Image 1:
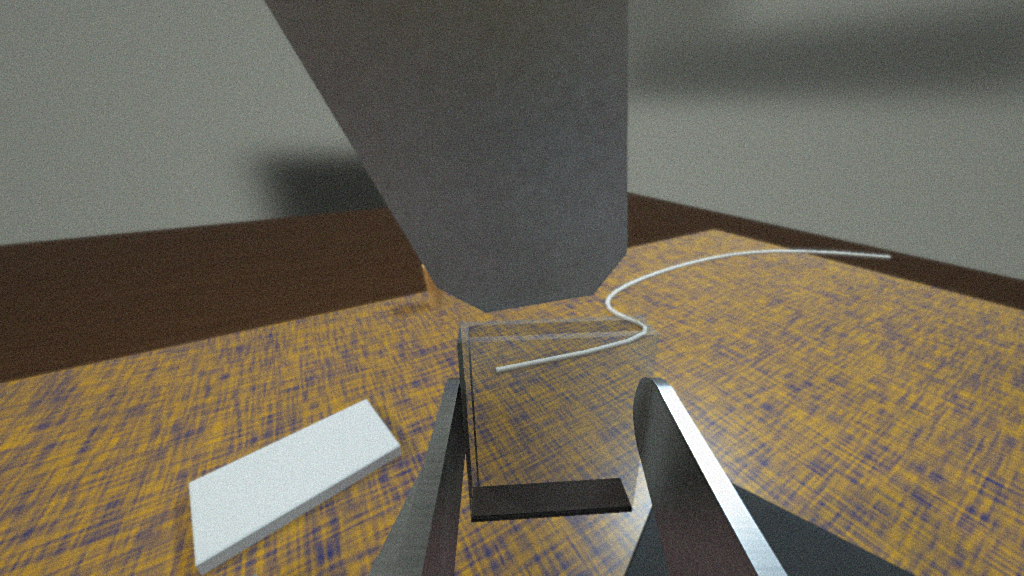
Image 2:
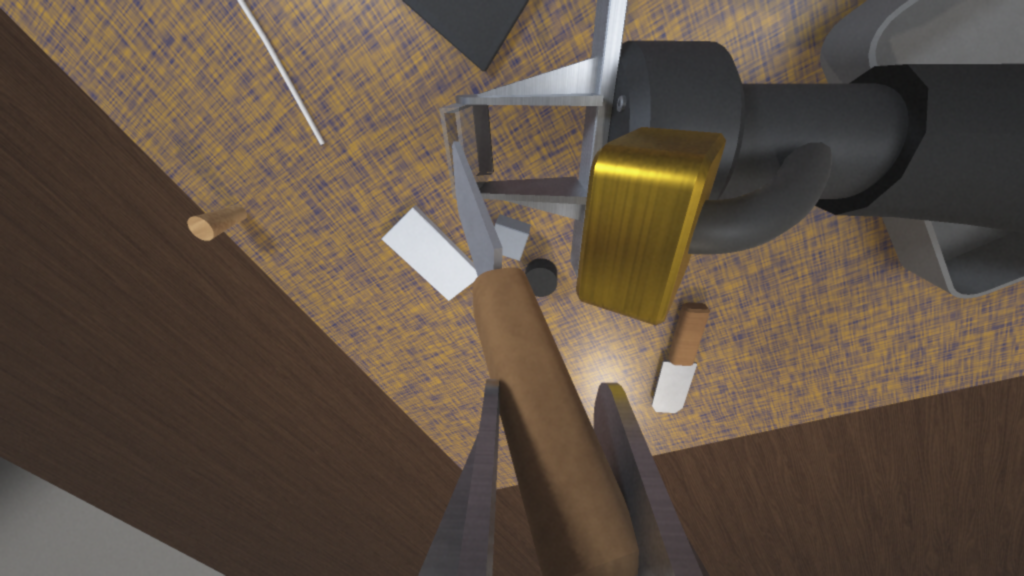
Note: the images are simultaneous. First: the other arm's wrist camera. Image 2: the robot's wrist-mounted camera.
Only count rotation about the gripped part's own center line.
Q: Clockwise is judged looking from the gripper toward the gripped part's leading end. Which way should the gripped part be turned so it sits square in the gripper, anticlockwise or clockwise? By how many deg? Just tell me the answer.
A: Anticlockwise, 2 deg
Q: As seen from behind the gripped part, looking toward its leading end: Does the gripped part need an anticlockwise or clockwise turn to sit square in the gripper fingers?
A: Anticlockwise
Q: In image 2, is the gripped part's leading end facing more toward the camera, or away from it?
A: Away
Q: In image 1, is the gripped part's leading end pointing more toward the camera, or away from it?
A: Away
